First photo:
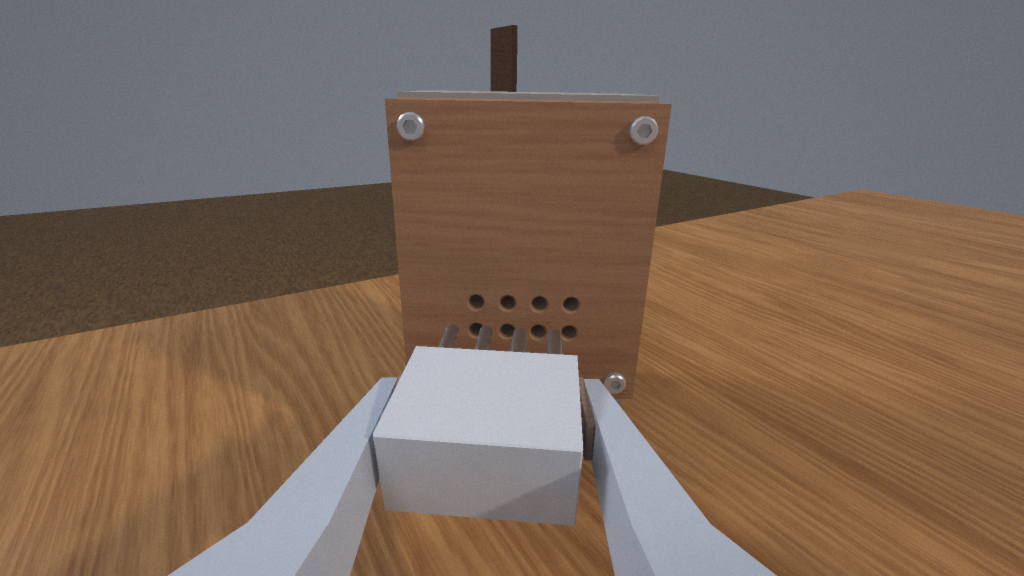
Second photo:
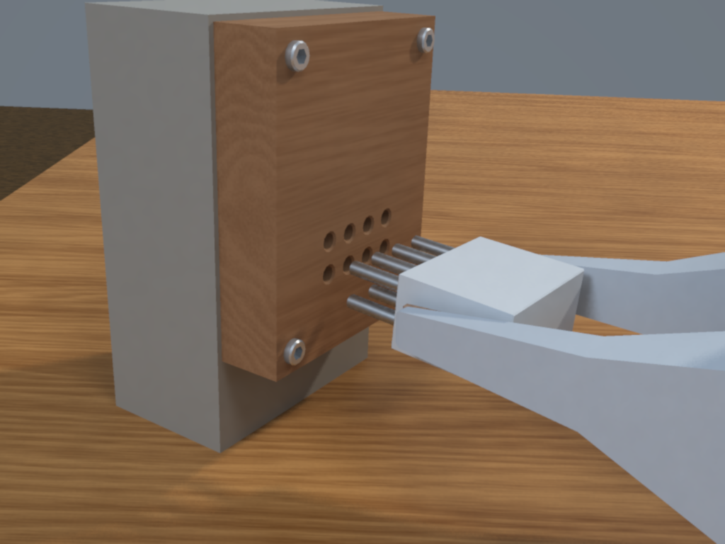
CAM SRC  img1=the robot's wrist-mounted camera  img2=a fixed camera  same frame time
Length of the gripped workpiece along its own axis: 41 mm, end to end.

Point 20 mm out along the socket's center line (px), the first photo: (522, 359)
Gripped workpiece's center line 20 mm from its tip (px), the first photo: (492, 400)
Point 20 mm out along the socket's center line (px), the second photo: (431, 263)
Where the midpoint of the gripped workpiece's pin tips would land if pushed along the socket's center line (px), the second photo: (347, 260)
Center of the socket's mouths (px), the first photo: (523, 318)
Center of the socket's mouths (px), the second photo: (358, 244)
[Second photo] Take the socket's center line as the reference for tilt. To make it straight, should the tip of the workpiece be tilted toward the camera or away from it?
The tip should be tilted 2° toward the camera.
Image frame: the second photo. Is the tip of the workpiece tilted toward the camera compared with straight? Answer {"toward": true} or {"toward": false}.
{"toward": false}
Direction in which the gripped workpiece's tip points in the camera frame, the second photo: [-0.79, -0.29, 0.53]
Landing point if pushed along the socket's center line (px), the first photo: (504, 326)
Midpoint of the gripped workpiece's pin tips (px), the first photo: (503, 346)
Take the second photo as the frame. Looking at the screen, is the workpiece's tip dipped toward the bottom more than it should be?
No
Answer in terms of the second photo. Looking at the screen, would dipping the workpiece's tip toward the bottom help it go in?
Yes
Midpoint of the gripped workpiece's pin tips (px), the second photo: (384, 270)
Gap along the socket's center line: 10.3 mm
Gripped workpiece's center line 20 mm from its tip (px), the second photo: (458, 296)
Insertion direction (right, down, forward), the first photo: [0.03, -0.39, 0.92]
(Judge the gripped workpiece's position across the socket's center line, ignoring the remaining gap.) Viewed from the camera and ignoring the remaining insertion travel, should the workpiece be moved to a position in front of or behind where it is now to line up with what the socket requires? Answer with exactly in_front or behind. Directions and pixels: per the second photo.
behind
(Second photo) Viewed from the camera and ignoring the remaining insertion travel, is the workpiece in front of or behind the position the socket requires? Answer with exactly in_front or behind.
in_front
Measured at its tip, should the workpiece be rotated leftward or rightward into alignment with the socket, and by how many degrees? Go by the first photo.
Leftward, 3°
